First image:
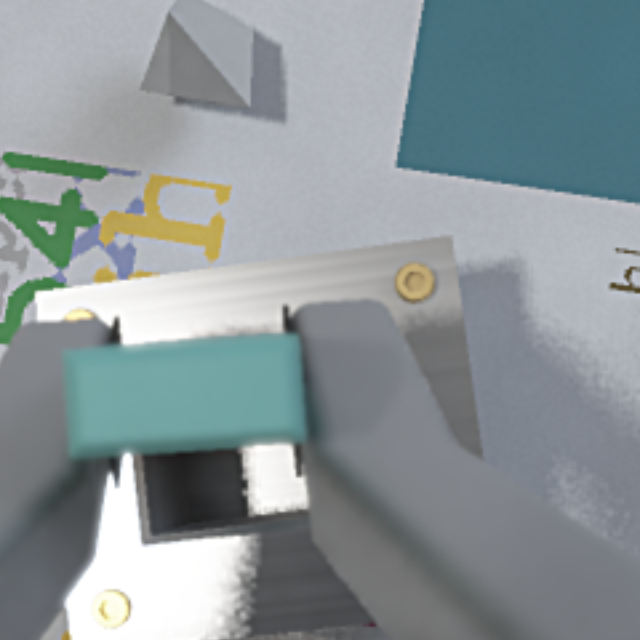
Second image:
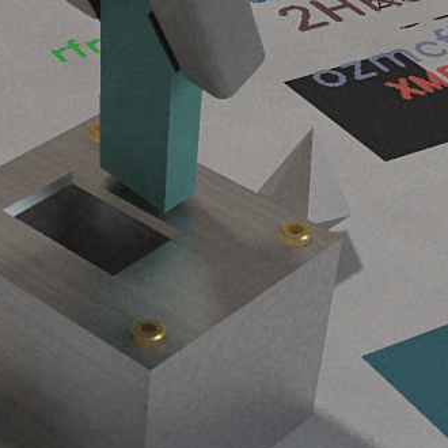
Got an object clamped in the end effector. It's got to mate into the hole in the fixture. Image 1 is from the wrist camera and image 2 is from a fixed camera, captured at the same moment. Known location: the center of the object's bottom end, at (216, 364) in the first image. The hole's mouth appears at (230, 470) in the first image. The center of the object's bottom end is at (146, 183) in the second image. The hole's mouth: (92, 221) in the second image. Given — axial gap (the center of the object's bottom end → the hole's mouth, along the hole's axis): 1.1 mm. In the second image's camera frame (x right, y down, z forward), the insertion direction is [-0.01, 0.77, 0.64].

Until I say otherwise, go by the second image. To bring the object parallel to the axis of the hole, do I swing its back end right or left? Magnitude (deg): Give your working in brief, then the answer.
Tip at (146, 183)
30 mm back along its center line: (152, 38)
If it were straight, that would be at (156, 22)
The difference has a component of 4.4 px left
At about 6.51 px/mm, that's 4.4 / 6.51 = 0.7 mm
Its back end leans asin(0.7 / 30) = 1° that way, so its tip points right
So: Right, 1°
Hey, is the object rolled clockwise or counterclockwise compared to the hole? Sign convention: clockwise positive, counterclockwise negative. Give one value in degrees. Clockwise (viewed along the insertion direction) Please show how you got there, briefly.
Across its tip, its midline runs from (118, 164) to (175, 204)
Matched to the hole, that would run from (116, 165) to (177, 203)
So it's rolled about 3° clockwise
So: 3
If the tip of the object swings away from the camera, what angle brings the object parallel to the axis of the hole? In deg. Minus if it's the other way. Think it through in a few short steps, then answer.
Tip at (146, 183)
30 mm back along its center line: (152, 38)
If it were straight, that would be at (156, 22)
The difference has a component of 14.3 px closer to the camera
At about 3.1 px/mm, that's 14.3 / 3.1 = 4.6 mm
Its back end leans asin(4.6 / 30) = 9° that way, so its tip points farther from the camera
So: -9
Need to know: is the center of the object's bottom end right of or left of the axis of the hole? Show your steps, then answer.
Tip at (146, 183), hole at (92, 221)
Gap along the axis ≈ 1.1 mm
Pushed straight in, it lands at (146, 189)
Its miss has a component of 52.6 px right
Scale that way ≈ 6.02 px/mm
Offset = 52.6 / 6.02 = 8.7 mm
So: Right
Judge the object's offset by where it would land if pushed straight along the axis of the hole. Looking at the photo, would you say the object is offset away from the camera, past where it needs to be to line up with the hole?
Yes
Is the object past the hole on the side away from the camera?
Yes
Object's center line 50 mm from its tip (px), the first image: (197, 383)
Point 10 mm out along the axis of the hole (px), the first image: (220, 470)
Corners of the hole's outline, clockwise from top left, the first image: (136, 425), (312, 403), (326, 515), (148, 537)
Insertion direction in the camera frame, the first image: [0.08, 0.09, 0.99]
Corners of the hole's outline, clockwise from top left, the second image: (13, 210), (72, 177), (172, 232), (113, 269)
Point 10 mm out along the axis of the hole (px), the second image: (93, 170)
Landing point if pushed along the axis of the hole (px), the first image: (217, 365)
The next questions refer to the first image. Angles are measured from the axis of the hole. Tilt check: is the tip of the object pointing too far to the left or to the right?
left
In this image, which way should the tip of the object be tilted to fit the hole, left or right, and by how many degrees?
Right, 6 degrees
